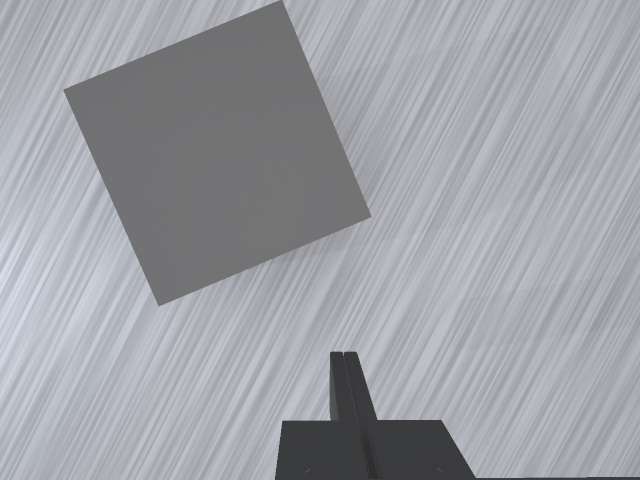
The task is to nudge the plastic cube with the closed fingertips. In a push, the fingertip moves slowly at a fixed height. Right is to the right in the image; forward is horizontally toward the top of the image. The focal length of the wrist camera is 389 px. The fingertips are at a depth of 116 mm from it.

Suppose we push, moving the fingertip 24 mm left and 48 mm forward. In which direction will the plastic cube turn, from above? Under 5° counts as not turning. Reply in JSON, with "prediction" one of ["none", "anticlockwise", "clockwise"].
{"prediction": "none"}

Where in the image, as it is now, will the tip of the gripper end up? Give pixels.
(261, 218)

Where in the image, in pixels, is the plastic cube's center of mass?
(240, 171)

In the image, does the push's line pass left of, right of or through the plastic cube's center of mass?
Through it

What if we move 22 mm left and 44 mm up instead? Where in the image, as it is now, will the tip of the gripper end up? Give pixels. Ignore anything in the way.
(245, 473)

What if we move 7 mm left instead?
(320, 379)
